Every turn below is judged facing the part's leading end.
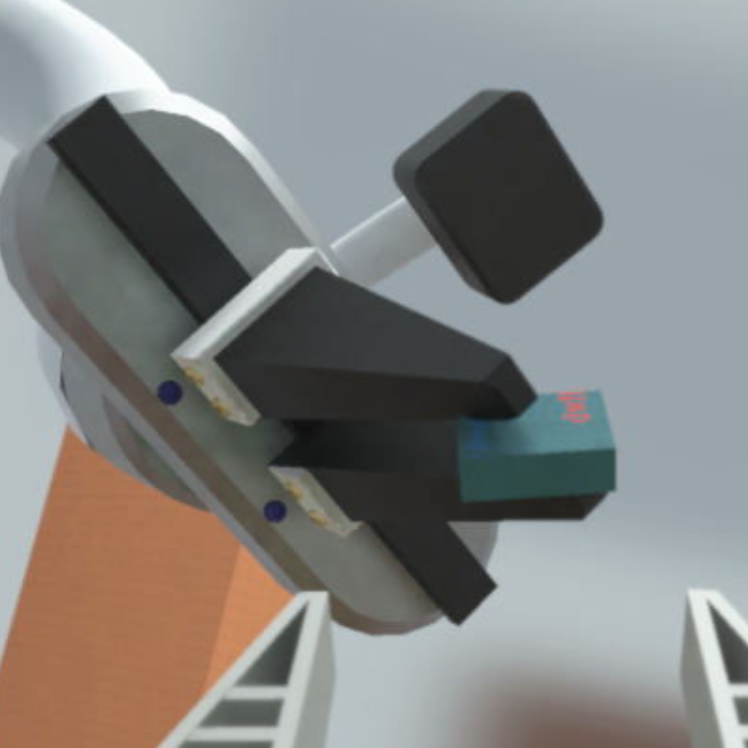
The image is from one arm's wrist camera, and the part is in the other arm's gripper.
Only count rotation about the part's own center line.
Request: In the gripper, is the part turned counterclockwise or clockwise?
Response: Clockwise

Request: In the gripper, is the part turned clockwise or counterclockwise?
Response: Clockwise
